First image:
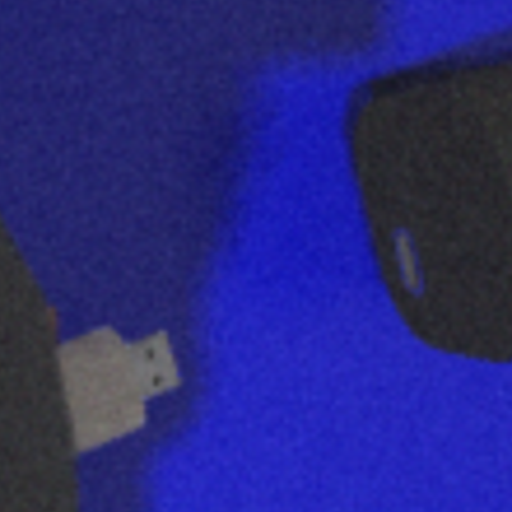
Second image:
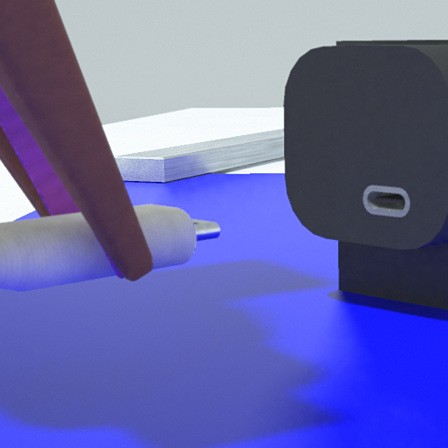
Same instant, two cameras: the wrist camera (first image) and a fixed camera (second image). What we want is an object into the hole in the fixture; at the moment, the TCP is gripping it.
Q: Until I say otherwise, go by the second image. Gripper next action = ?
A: It's lined up and straight, so guide it straight in.
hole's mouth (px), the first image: (409, 261)
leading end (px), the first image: (170, 357)
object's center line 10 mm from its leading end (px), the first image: (106, 384)
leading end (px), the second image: (203, 228)
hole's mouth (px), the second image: (386, 201)
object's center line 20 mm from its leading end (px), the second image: (94, 244)
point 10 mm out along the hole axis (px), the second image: (346, 206)
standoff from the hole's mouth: 41.7 mm
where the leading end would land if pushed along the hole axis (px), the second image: (386, 201)
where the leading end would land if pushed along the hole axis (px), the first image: (409, 261)

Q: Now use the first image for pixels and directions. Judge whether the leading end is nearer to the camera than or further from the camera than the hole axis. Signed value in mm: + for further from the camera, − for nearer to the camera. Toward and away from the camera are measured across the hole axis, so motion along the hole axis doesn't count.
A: 0.0
